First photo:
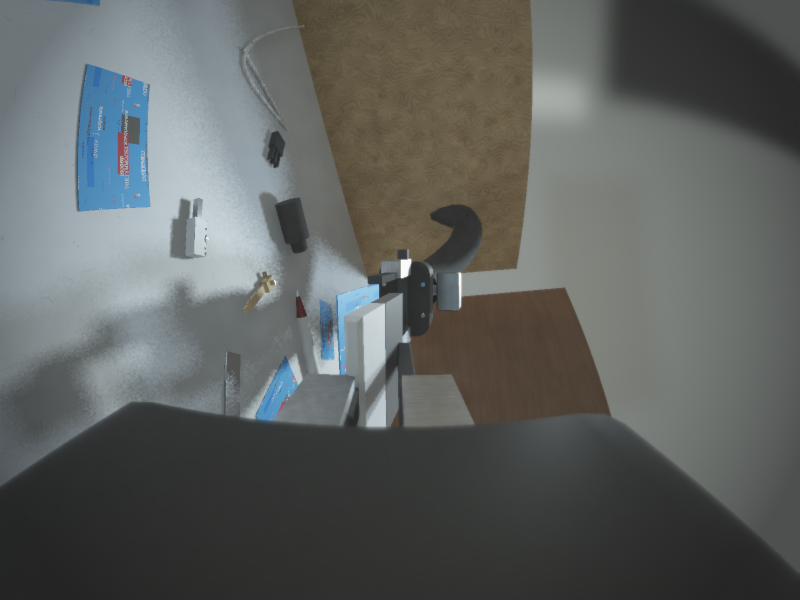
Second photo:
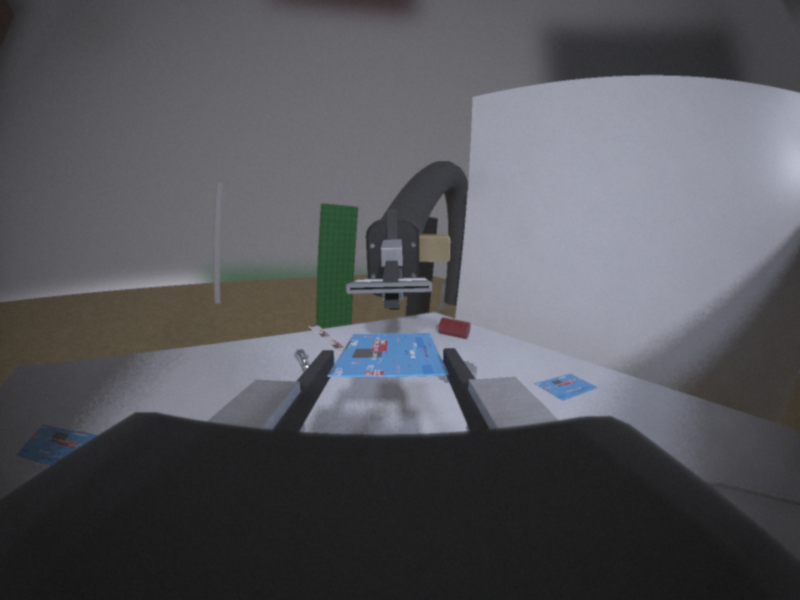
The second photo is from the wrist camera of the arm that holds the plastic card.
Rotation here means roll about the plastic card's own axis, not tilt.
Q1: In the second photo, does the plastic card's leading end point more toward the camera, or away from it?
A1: Away
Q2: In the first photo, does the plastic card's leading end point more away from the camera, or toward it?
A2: Toward
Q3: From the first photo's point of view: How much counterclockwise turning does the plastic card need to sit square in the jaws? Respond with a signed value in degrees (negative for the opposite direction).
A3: 0
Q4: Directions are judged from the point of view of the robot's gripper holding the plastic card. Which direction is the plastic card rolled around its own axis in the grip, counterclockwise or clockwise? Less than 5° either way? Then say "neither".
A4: neither
